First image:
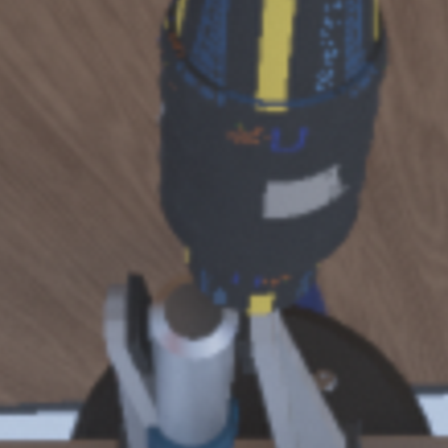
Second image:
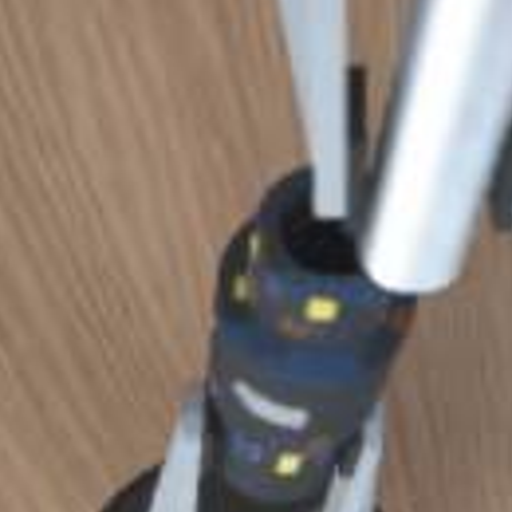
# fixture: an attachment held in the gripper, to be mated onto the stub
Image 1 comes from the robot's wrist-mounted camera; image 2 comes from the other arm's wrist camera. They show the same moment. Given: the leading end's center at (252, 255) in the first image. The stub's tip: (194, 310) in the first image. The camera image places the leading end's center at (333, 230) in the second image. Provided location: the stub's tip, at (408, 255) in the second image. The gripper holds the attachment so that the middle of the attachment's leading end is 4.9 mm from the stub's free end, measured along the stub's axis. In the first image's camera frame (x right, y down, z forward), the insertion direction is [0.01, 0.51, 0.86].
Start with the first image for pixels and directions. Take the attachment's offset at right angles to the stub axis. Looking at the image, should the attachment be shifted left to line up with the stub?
Yes

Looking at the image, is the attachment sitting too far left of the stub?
No

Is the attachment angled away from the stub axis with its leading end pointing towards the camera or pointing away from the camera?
Towards

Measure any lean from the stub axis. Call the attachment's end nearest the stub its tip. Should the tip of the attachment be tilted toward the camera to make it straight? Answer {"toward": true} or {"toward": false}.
{"toward": false}

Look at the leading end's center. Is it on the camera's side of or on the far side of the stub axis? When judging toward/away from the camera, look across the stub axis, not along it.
Far side

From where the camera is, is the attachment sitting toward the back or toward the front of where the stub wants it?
back

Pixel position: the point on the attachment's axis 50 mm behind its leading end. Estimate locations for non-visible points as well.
(275, 27)

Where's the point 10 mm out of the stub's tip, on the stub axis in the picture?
(194, 286)

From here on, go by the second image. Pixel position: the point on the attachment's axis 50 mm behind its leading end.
(293, 377)

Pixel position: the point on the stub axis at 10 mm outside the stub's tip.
(394, 303)

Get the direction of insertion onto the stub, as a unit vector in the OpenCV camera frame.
[0.13, -0.58, -0.81]

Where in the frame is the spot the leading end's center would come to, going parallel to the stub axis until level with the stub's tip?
(337, 205)

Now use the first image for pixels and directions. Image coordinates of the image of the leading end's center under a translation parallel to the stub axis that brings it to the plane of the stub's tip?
(251, 267)

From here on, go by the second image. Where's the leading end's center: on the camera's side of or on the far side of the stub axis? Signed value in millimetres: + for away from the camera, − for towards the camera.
4.9
